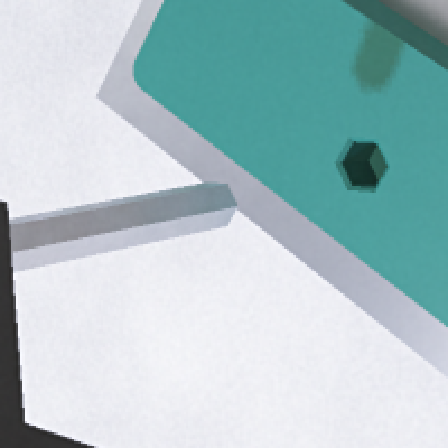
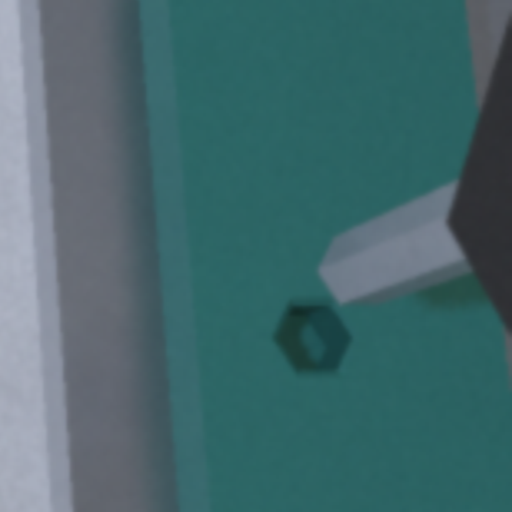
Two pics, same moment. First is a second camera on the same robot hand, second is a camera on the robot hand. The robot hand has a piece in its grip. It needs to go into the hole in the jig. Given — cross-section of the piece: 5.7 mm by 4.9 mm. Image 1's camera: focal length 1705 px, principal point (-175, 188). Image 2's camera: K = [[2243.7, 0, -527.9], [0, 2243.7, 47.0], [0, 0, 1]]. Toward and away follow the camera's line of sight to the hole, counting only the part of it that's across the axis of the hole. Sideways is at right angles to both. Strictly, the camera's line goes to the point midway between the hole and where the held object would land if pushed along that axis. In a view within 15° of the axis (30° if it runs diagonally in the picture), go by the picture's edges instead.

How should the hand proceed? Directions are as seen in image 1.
Tilt the piece's tail end 3 deg toward the top of the picture, pivoting on its tip. Shift the piece 2.8 mm toward the top of the picture and 4.7 mm to the near side. Then push it straight in.
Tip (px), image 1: (219, 203)
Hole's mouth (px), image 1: (362, 164)
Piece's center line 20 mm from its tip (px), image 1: (109, 225)
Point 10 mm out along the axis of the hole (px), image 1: (316, 169)
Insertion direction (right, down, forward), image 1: [0.75, -0.06, 0.66]
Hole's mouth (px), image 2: (317, 337)
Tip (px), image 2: (355, 270)
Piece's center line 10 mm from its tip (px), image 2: (402, 252)
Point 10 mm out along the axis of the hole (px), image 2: (361, 320)
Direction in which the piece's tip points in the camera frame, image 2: [0.06, 0.23, 0.97]
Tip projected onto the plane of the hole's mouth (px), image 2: (252, 315)
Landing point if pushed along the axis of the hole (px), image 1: (330, 191)
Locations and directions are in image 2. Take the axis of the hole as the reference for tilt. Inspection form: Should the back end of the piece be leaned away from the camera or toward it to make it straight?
The back end should be leaned 3° away from the camera.
